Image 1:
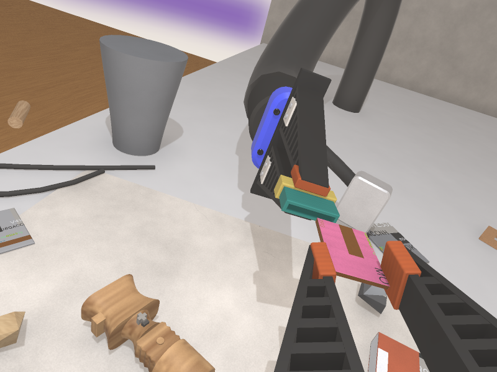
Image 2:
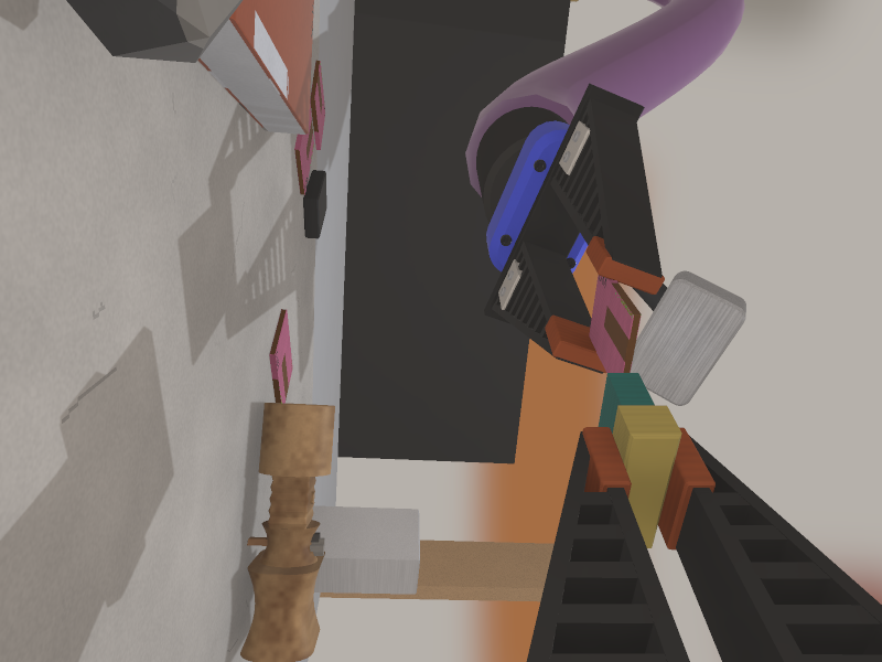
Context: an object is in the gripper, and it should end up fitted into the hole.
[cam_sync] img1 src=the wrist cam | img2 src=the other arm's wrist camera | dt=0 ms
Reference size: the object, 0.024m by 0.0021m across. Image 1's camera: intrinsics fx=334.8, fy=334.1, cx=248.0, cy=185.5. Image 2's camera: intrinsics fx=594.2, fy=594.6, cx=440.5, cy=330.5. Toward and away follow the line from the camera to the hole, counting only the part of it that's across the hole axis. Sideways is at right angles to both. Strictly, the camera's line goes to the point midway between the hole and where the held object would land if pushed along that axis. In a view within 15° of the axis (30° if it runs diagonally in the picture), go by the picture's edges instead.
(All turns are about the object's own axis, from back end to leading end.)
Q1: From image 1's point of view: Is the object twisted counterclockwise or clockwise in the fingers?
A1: Clockwise

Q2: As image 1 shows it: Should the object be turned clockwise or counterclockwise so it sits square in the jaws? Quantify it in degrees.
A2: Counterclockwise, 20°
